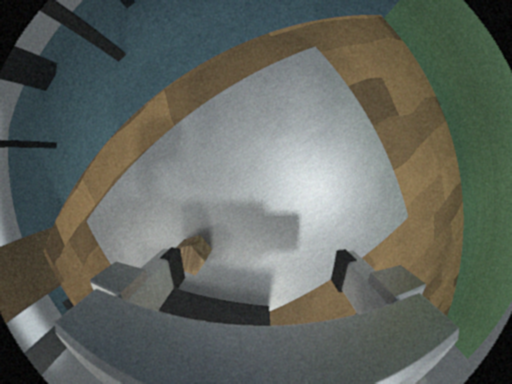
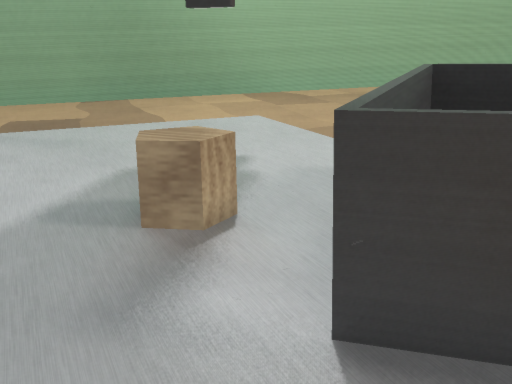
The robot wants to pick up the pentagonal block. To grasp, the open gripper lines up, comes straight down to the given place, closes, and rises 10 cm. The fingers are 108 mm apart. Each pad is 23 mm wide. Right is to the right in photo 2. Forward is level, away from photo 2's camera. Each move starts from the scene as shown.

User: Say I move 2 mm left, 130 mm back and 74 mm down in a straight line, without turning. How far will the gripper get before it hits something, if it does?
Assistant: About 127 mm

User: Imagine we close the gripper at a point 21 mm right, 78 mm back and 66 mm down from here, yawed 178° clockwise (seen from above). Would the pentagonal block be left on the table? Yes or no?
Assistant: No

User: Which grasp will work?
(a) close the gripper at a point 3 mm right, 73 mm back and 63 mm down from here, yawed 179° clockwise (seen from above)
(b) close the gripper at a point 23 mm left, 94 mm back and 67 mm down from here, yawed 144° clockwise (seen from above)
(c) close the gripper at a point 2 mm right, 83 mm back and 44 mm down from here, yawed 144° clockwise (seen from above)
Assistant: (a)

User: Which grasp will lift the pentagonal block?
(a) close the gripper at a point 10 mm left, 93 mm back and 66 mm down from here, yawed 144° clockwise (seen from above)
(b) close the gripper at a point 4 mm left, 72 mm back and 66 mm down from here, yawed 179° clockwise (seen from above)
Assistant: (b)

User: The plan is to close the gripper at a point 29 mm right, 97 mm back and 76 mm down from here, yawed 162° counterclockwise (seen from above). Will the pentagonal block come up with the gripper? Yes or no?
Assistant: No

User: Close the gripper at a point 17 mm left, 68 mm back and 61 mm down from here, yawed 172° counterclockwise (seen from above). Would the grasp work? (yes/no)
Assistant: no
